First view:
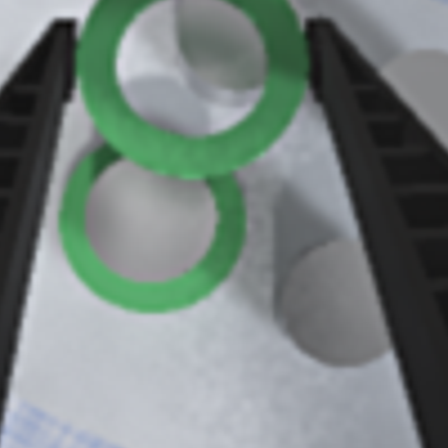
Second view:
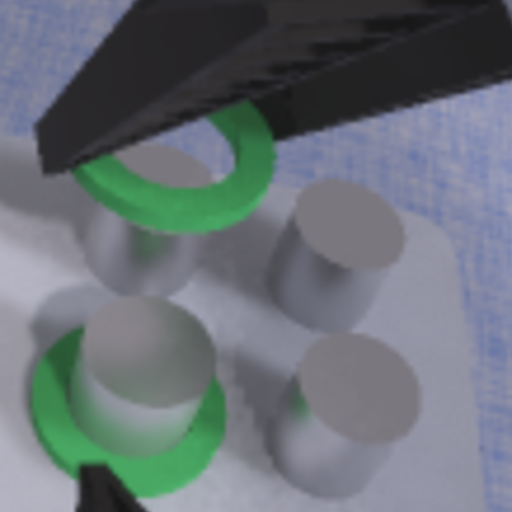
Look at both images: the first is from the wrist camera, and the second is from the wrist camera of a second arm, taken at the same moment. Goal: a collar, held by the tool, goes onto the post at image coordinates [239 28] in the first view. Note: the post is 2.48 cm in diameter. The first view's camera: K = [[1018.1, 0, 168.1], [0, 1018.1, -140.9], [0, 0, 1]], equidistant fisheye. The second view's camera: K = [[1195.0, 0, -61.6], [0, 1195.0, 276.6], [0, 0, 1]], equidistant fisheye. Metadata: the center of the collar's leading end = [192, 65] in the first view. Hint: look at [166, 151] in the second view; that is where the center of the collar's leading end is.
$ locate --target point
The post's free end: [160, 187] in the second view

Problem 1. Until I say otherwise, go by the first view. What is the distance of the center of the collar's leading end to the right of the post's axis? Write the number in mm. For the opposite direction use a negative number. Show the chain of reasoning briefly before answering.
Leading end at [192, 65], post at [239, 28]
Gap along the axis ≈ 24.6 mm
Pushed straight on, it lands at [190, 90]
Its miss has a component of 49.7 px to the left
Scale that way ≈ 5.16 px/mm
Offset = 49.7 / 5.16 = 9.6 mm
Answer: -9.6
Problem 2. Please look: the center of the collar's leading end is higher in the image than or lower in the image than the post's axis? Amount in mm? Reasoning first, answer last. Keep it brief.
Leading end at [192, 65], post at [239, 28]
Gap along the axis ≈ 24.6 mm
Pushed straight on, it lands at [190, 90]
Its miss has a component of 61.1 px toward the bottom of the picture
Scale that way ≈ 5.03 px/mm
Offset = 61.1 / 5.03 = 12.1 mm
Answer: Lower, 12.1 mm
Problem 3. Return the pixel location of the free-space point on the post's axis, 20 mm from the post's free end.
[245, 3]
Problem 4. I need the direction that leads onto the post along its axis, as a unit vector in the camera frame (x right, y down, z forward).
[0.01, 0.39, 0.92]
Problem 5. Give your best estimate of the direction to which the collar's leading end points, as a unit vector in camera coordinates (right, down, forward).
[0.00, 0.38, 0.92]
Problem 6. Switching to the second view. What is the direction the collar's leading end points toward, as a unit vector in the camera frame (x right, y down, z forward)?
[-0.08, 0.62, 0.78]
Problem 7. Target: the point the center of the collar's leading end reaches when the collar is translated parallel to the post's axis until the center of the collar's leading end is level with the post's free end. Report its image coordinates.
[139, 240]
